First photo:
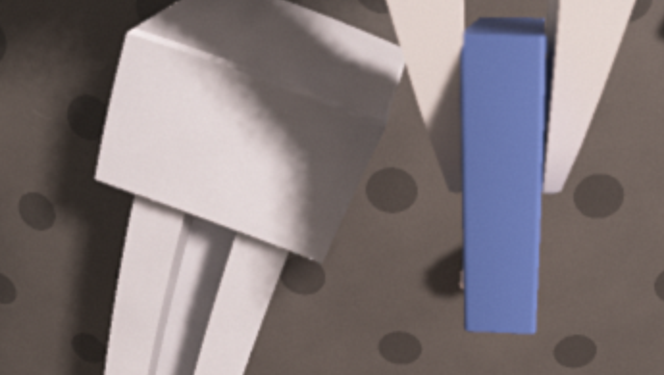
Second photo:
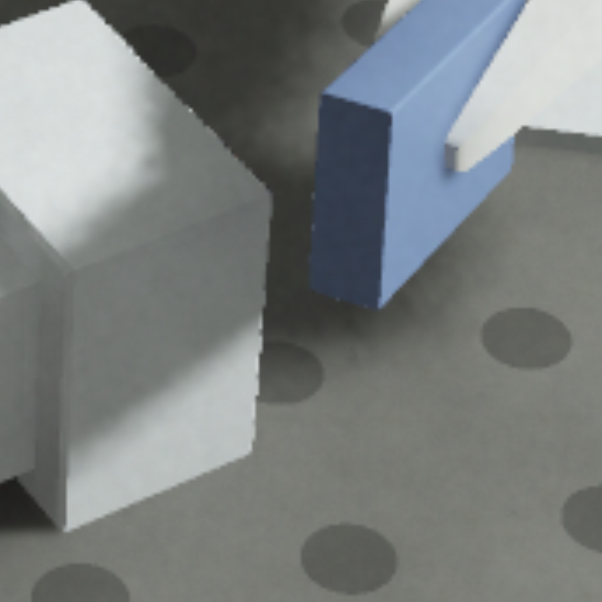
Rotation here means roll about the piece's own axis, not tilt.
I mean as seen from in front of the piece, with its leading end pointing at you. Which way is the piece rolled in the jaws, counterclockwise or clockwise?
Counterclockwise

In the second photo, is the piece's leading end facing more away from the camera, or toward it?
Toward

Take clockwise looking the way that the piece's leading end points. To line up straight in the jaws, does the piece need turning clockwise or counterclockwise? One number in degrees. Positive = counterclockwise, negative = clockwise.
+5.5
